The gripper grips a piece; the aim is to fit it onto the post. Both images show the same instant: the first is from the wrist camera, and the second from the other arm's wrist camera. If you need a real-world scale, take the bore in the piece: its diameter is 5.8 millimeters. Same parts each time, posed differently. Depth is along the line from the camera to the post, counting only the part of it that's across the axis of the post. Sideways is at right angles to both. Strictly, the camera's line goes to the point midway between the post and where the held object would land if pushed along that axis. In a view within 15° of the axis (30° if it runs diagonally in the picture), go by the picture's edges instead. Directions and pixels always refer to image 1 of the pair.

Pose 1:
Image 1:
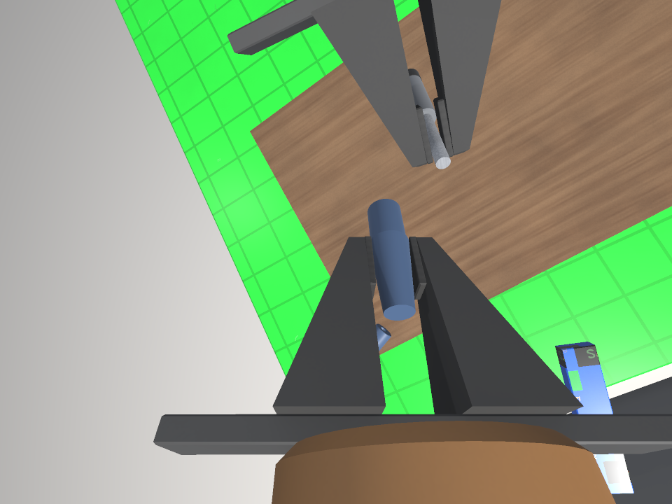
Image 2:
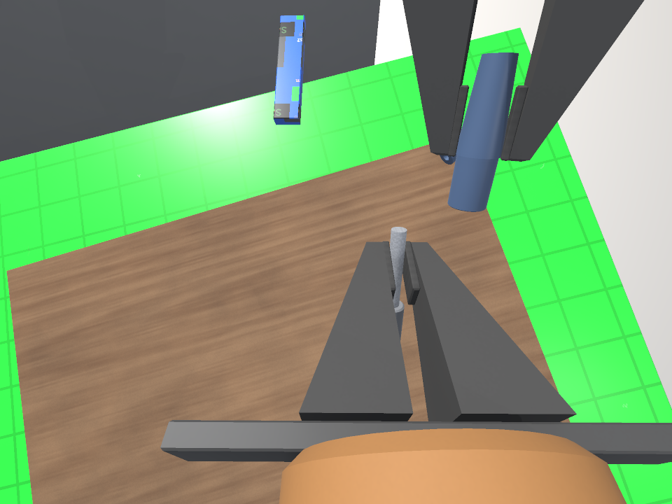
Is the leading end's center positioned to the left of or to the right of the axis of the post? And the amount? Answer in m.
left, 0.0262 m

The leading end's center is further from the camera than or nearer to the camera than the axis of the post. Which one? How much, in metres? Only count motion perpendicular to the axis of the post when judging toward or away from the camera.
further, 0.0096 m
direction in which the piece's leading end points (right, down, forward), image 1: [0.00, -0.76, 0.65]

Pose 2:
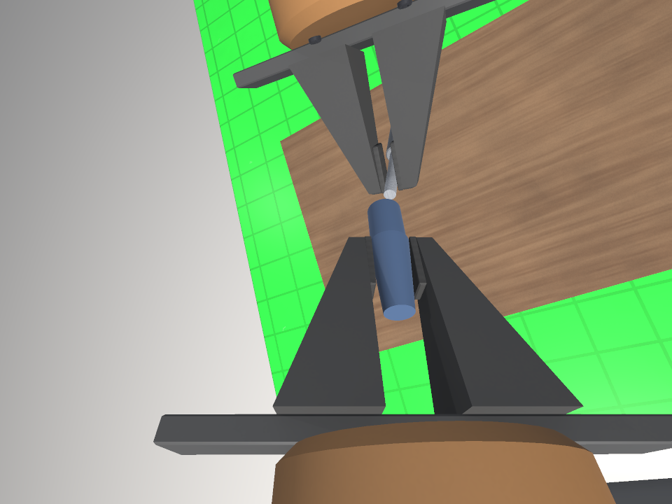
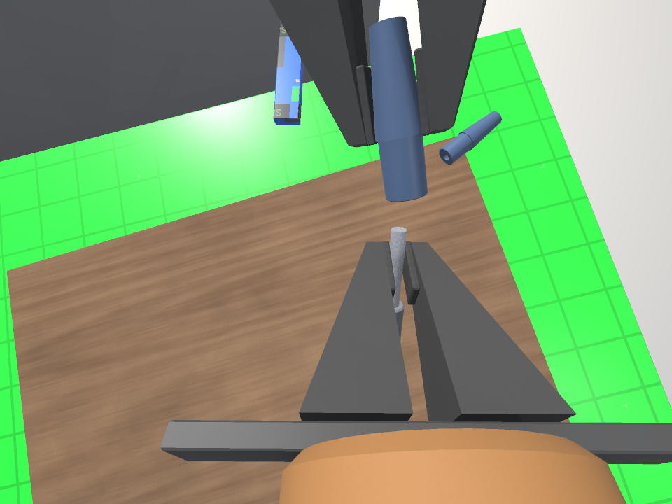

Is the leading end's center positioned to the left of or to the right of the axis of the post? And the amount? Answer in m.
left, 0.0015 m

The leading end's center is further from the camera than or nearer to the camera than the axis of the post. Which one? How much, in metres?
nearer, 0.0013 m
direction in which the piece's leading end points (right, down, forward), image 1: [0.00, -0.76, 0.65]

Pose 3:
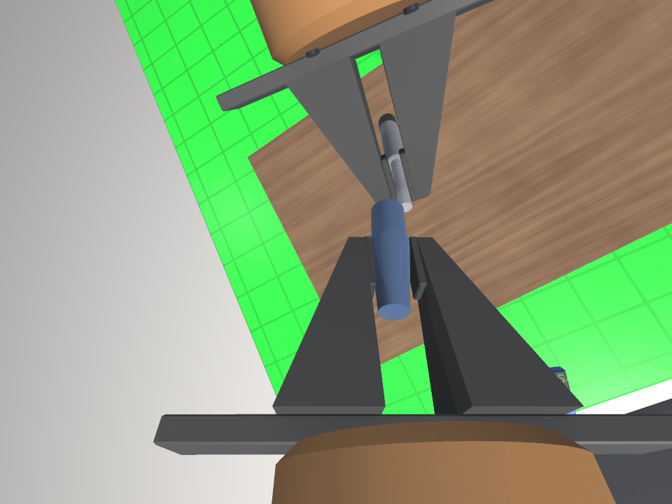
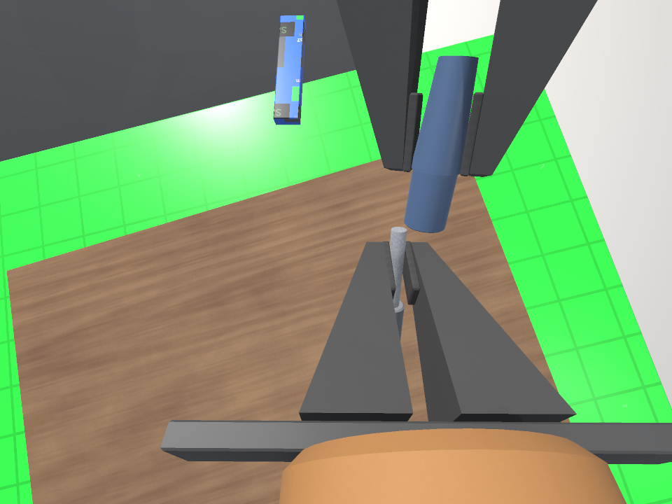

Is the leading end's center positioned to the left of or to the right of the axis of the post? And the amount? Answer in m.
left, 0.0076 m

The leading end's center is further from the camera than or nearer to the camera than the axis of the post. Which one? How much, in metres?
nearer, 0.0029 m
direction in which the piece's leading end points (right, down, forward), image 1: [0.06, -0.75, 0.65]

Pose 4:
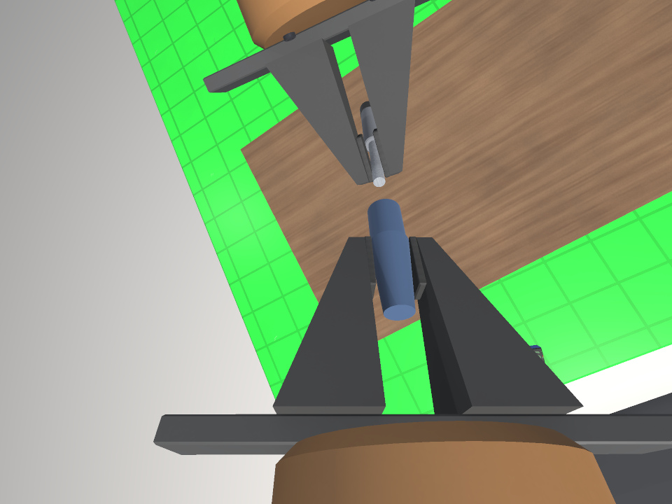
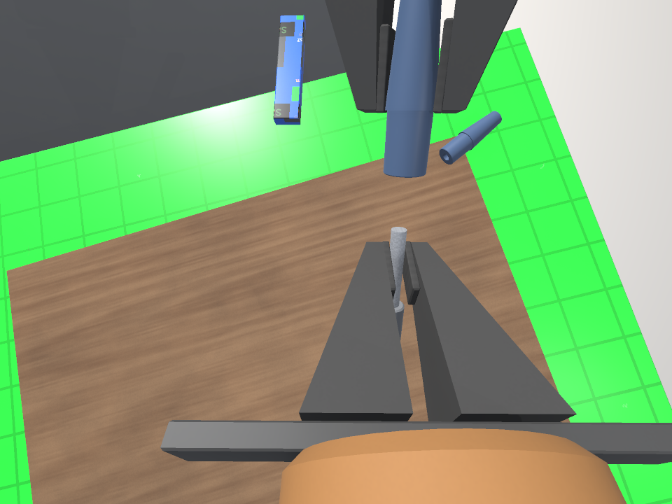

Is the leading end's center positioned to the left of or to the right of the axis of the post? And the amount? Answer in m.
0.0000 m

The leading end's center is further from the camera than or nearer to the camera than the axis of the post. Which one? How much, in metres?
0.0000 m
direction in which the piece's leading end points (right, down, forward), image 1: [0.00, -0.76, 0.65]

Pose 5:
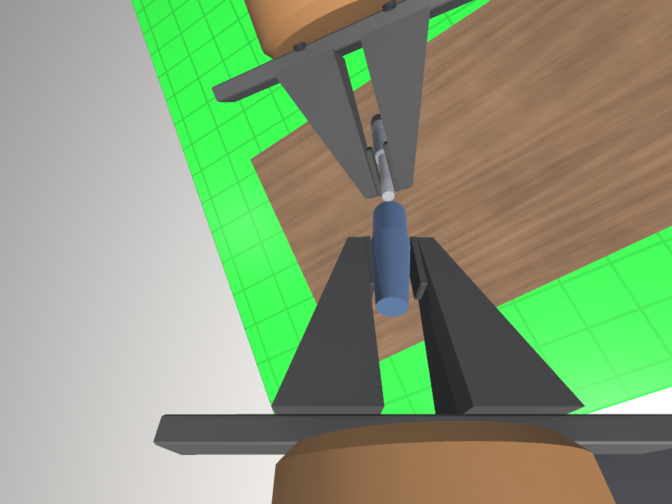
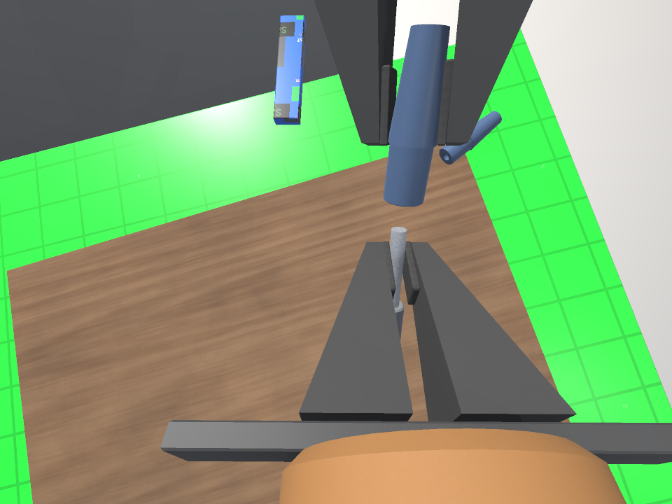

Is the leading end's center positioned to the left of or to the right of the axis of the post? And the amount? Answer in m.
left, 0.0005 m

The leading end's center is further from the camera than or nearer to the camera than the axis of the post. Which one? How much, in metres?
further, 0.0012 m
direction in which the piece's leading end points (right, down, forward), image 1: [0.11, -0.69, 0.71]
